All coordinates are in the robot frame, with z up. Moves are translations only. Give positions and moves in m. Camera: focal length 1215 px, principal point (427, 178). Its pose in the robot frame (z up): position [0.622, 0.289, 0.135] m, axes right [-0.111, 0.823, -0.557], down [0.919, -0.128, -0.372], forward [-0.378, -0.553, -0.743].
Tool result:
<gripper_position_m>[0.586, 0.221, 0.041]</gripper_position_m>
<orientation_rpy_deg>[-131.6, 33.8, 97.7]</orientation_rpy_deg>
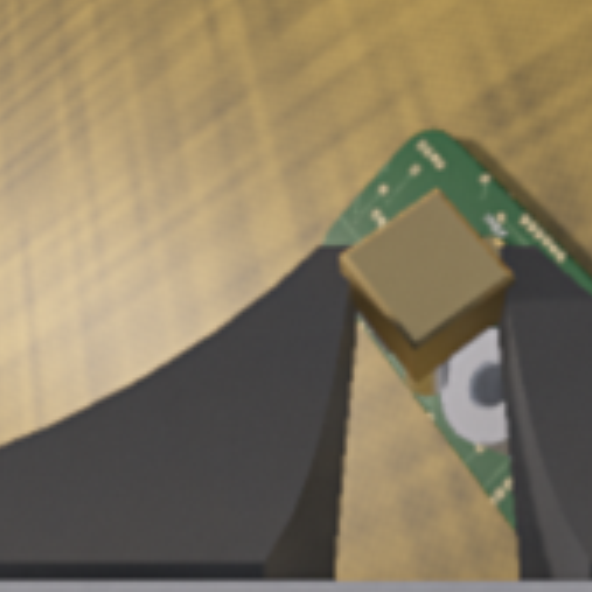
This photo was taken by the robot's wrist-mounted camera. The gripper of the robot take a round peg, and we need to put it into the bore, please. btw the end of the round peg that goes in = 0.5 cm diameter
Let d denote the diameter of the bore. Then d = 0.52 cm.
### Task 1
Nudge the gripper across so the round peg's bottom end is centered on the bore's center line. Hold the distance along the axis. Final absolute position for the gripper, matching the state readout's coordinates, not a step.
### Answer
[0.585, 0.224, 0.041]
